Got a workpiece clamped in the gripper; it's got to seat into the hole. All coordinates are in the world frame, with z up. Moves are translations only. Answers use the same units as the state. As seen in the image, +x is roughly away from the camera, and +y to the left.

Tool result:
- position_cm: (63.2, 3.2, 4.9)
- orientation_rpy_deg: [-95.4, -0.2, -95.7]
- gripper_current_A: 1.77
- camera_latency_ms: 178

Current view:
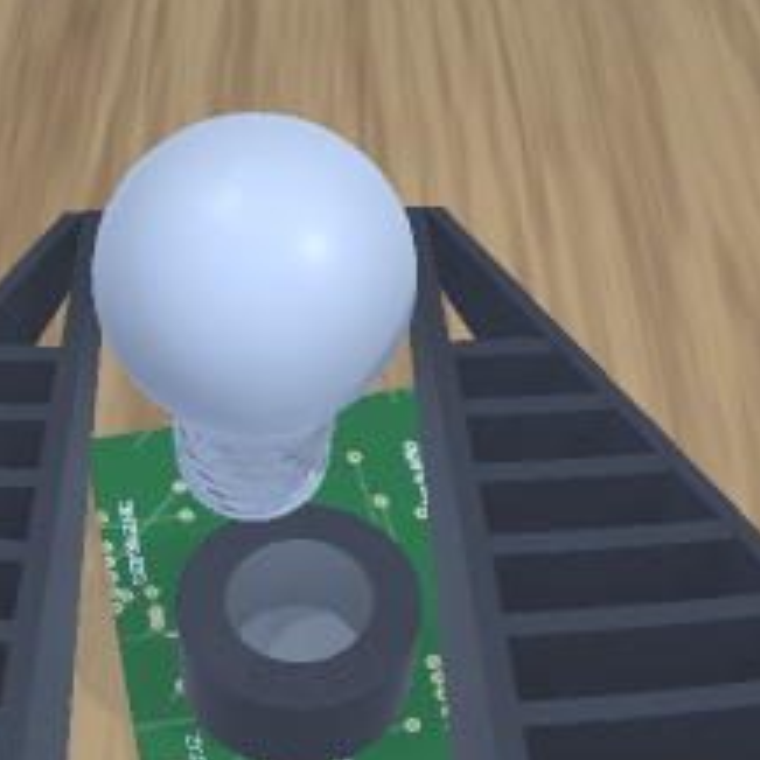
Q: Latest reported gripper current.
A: 1.77 A
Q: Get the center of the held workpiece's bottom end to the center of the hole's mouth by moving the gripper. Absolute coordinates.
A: (63.4, 2.7, 2.0)
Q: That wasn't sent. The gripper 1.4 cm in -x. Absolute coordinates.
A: (61.8, 3.2, 4.9)
